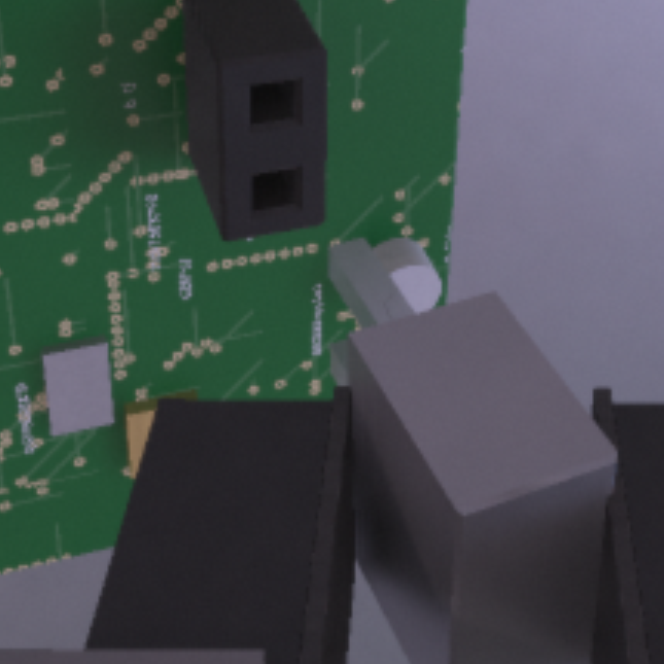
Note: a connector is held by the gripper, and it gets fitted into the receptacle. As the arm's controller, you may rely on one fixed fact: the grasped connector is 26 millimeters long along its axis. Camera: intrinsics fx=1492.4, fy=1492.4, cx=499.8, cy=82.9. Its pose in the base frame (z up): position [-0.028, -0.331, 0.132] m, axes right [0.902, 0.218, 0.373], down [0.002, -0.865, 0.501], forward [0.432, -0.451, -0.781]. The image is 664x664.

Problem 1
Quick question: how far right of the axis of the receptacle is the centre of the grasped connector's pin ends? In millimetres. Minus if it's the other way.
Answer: -0.1
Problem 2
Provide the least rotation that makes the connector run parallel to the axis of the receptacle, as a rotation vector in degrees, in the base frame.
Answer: [1, -5, 0]
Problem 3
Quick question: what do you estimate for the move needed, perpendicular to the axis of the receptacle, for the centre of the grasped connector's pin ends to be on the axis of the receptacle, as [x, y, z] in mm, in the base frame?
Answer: [0.9, -1.2, 0.0]
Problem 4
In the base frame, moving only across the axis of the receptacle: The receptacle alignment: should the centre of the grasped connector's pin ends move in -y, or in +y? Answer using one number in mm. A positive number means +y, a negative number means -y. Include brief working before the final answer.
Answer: Move right ≈ 0.1 mm, along [0.87, 0.49, 0.00]
Move away from the camera ≈ 1.5 mm, along [0.49, -0.87, 0.00]
y: 0.1 × 0.49 + 1.5 × -0.87 = -1.3 mm
So: -1.3
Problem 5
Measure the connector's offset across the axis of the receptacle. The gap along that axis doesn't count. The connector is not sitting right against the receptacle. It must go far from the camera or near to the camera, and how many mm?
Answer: Far from the camera, by 1.5 mm.
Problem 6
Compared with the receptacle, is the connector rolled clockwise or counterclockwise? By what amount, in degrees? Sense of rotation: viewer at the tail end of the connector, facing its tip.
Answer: counterclockwise, 1 degree
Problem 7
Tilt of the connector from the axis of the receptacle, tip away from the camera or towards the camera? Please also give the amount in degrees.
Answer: towards, 2 degrees
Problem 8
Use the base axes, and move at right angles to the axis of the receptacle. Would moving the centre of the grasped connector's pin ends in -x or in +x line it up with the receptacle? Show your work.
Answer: Move right ≈ 0.1 mm, along [0.87, 0.49, 0.00]
Move away from the camera ≈ 1.5 mm, along [0.49, -0.87, 0.00]
x: 0.1 × 0.87 + 1.5 × 0.49 = 0.8 mm
So: +x
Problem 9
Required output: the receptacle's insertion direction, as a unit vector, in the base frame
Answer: [0.00, 0.00, -1.00]
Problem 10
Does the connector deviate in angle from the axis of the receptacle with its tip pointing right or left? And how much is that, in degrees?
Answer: left, 5 degrees
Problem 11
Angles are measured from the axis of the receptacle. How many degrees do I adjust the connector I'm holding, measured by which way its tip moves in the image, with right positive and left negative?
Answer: 5°
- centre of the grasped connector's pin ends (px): (346, 305)
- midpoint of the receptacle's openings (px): (274, 150)
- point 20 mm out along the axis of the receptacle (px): (352, 313)
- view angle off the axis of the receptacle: 36 degrees
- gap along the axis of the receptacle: 20.6 mm
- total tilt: 5 degrees
